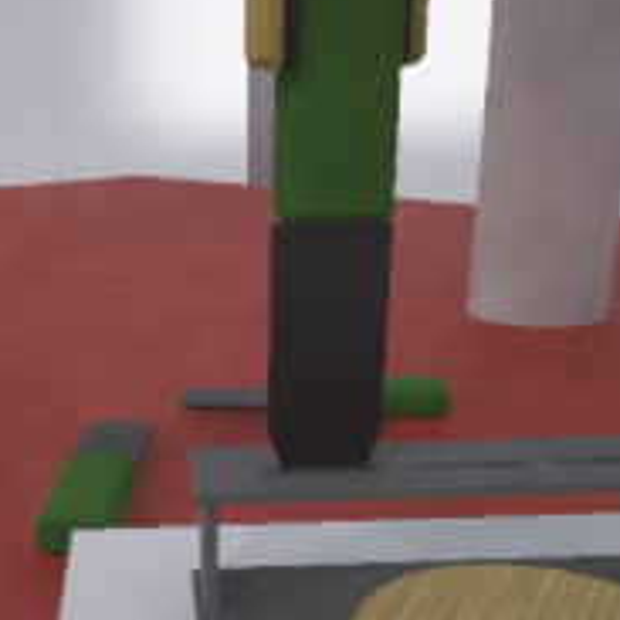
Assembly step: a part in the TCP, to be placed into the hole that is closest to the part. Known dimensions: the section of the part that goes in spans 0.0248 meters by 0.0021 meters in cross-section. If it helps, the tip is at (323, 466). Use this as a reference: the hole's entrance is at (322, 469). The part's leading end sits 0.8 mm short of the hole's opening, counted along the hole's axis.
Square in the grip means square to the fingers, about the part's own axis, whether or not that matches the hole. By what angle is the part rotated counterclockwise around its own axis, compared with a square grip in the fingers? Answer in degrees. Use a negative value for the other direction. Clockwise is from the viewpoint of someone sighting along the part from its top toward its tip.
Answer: -27
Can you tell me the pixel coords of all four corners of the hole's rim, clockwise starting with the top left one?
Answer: (262, 468), (379, 464), (383, 470), (264, 474)
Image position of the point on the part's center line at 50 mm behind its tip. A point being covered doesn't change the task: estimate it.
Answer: (331, 237)
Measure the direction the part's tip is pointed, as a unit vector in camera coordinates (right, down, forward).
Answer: [0.03, 0.93, 0.36]
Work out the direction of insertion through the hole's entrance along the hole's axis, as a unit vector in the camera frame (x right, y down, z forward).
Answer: [0.03, 0.93, 0.37]
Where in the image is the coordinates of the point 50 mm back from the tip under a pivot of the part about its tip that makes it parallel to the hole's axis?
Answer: (331, 238)
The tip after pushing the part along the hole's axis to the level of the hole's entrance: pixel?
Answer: (322, 470)
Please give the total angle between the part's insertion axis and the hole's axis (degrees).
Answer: 0 deg
